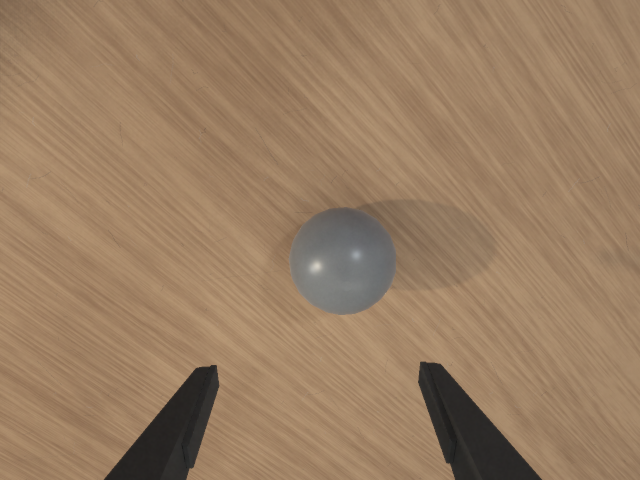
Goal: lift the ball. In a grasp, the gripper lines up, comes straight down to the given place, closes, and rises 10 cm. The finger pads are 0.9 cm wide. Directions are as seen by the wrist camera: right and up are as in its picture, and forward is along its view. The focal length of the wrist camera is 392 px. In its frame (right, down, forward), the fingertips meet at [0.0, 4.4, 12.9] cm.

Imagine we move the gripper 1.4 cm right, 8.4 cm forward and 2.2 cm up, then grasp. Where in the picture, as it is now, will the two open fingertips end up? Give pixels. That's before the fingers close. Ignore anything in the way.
[284, 280] and [405, 278]

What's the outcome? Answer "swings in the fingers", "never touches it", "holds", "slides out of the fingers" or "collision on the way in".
slides out of the fingers

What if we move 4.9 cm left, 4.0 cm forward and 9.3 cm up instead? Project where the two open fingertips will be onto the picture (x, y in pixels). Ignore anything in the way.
[128, 128] and [281, 126]

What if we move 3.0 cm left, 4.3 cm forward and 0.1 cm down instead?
[176, 343] and [326, 341]
